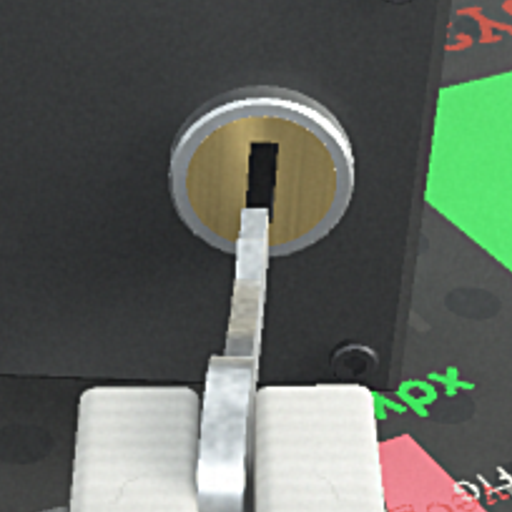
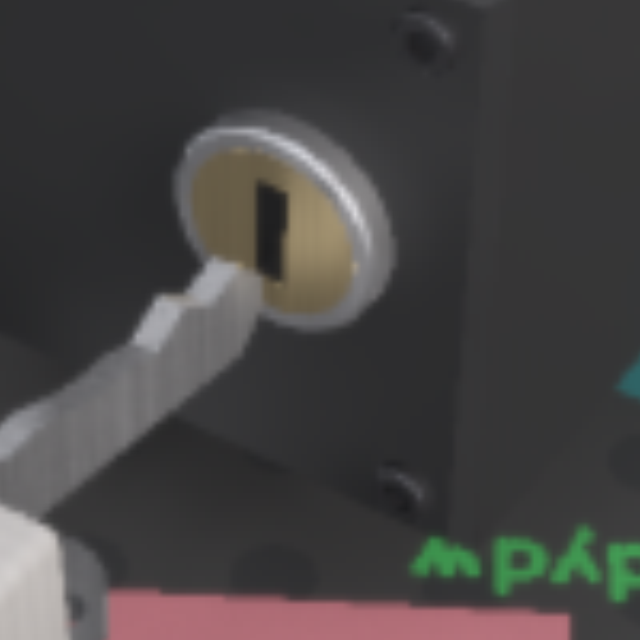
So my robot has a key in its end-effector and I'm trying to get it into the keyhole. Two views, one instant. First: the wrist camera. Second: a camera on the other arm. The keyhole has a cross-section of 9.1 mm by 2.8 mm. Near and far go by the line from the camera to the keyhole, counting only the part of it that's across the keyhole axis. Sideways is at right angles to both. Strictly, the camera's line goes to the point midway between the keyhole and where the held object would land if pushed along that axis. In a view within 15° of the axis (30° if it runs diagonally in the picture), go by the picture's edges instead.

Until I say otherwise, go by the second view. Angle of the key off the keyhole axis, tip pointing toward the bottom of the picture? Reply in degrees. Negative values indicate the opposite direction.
4.7

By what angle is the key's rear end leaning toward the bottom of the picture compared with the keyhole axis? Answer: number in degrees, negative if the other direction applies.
-4.7

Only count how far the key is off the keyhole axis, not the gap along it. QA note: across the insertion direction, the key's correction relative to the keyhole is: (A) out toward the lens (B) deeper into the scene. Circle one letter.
A

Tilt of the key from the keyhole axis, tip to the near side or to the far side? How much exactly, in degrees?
0.7° to the near side

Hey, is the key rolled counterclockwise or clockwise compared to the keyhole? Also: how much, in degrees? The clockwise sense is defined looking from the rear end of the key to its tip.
3.4° counterclockwise

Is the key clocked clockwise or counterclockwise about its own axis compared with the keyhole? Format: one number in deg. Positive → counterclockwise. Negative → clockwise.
3.4

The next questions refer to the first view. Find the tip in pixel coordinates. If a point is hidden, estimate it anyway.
(255, 227)

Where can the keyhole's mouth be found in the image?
(261, 182)

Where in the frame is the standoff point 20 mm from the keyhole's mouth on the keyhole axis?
(266, 299)

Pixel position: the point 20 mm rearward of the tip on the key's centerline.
(243, 340)

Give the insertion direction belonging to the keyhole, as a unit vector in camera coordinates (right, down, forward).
[-0.02, -0.61, 0.79]

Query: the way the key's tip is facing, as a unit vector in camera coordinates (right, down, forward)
[0.05, -0.58, 0.81]

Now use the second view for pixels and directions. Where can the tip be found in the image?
(251, 284)

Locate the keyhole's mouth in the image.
(271, 232)

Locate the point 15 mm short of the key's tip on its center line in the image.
(123, 385)

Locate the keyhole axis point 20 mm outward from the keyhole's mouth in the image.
(114, 382)

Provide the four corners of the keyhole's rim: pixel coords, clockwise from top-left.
(256, 178), (287, 192), (285, 285), (254, 272)

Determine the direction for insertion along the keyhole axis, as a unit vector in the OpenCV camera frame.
[0.54, -0.51, 0.67]

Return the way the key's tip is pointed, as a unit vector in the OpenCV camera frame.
[0.60, -0.45, 0.66]

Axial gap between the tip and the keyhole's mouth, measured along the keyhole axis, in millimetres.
2.1 mm

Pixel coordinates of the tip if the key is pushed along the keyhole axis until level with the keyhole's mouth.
(266, 269)

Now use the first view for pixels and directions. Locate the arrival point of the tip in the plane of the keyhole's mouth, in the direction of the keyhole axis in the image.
(255, 216)

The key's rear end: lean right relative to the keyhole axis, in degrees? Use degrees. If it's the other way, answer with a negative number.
-4.1

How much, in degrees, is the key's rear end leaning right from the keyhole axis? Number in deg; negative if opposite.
-4.1
